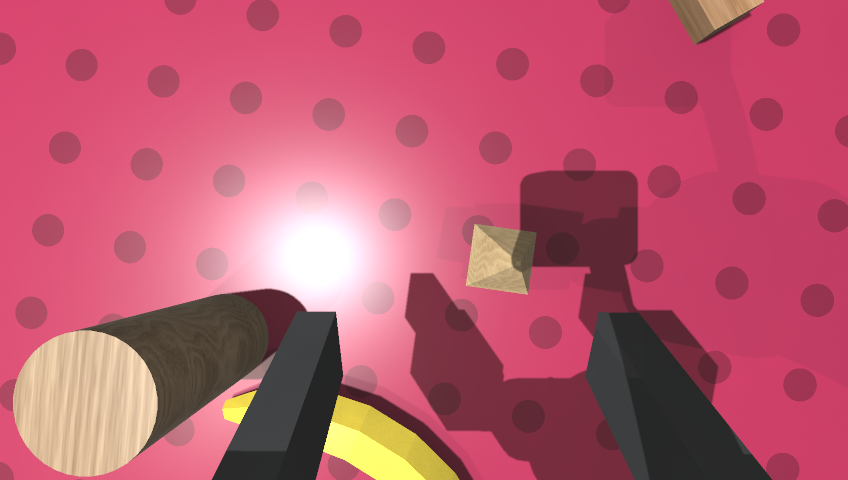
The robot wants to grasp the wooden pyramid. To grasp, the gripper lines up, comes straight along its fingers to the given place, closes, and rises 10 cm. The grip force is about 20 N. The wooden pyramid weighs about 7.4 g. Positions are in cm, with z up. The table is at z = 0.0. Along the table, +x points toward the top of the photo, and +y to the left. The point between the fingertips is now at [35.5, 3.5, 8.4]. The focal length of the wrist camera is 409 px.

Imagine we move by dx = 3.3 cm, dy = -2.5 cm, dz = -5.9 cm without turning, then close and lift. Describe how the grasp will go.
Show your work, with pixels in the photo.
Open fingertips: [428, 230] and [594, 230]
Their height above the table: 2.5 cm
Way in: clear.
The fingers overlap it by 1.7 cm from their tips.
Width at the pads: 1.3 cm
Once gripped, the pads press on it about 20° from head-on.
Weight: about 7.4 g
Center of mass: [505, 260]
The pads can hold that.
Answer: It's held firmly, and lifts cleanly.
